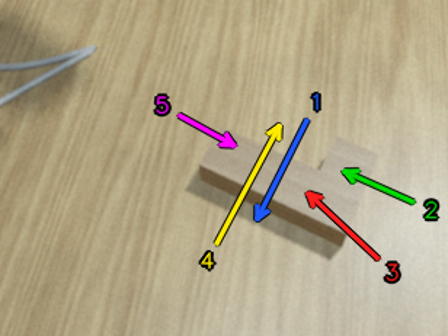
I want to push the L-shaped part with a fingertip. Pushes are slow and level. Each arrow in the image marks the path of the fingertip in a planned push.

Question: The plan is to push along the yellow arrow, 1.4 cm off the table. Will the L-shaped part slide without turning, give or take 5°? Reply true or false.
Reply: false
